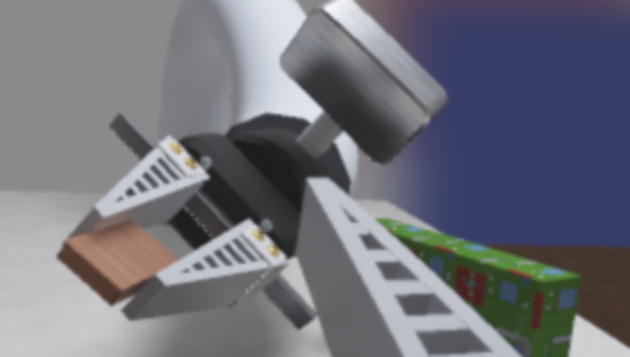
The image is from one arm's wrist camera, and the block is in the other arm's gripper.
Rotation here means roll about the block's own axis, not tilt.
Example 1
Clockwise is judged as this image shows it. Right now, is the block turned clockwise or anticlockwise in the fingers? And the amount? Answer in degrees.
anticlockwise, 9°

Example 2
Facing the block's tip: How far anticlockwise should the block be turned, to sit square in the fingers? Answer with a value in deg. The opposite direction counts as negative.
-9
